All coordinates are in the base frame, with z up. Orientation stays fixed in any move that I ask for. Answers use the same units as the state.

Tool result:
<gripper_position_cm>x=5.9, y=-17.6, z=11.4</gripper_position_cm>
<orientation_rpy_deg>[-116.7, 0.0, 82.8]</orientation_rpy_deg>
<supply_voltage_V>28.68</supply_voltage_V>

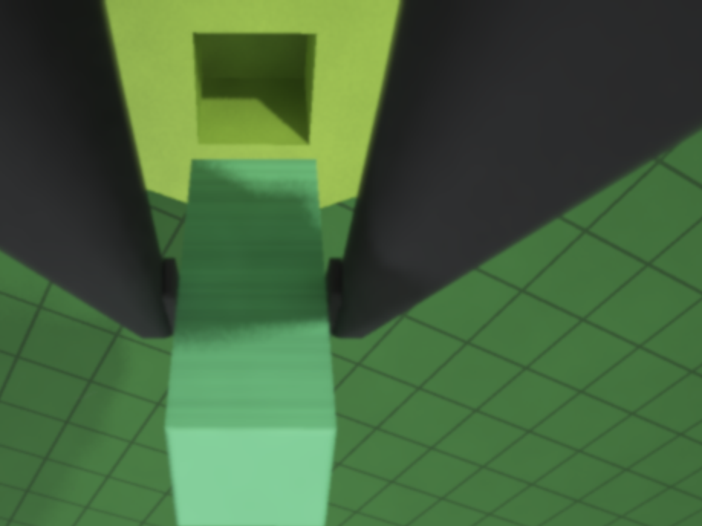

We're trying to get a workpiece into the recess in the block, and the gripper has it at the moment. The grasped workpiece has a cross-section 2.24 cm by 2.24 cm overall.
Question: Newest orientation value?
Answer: [-116.7, 0.0, 82.8]

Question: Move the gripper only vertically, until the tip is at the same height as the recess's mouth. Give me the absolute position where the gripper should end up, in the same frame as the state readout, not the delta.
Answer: x=5.9, y=-17.6, z=7.2
